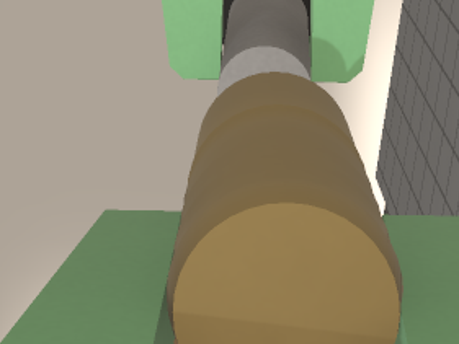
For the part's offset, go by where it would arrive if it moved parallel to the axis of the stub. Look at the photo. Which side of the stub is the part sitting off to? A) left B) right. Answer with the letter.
B
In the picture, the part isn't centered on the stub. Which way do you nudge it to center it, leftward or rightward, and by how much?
Leftward, 1.5 mm
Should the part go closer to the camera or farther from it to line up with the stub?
Closer
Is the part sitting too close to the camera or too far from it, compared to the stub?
Too far
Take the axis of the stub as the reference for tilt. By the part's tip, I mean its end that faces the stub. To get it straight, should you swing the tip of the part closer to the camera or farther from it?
closer
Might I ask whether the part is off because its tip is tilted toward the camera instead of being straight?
No
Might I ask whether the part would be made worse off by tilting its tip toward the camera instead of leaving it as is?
No
